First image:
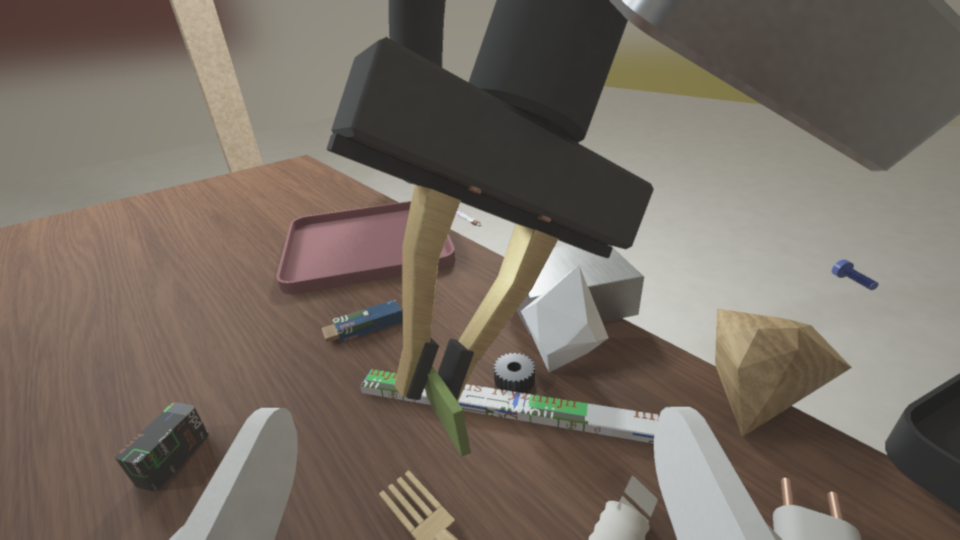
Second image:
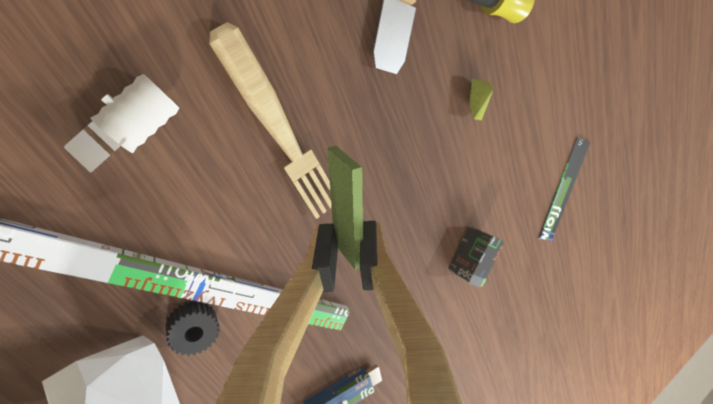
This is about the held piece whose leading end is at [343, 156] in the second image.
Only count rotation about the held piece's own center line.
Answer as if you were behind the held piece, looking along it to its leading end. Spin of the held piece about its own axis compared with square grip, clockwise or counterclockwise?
Clockwise
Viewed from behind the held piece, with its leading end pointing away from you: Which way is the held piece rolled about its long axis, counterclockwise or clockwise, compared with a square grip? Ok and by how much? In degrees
31° clockwise
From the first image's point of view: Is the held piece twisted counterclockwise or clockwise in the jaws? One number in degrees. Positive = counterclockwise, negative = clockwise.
31
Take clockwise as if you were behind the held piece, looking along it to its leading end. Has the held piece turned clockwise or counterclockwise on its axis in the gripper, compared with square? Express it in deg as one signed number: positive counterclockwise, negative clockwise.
-31
